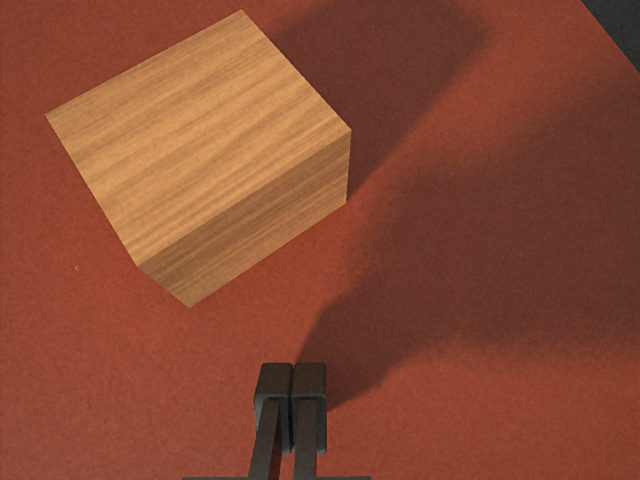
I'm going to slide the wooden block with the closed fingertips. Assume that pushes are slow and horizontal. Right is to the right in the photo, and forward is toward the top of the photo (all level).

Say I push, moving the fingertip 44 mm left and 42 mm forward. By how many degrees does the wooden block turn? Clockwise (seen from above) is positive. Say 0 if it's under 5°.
28
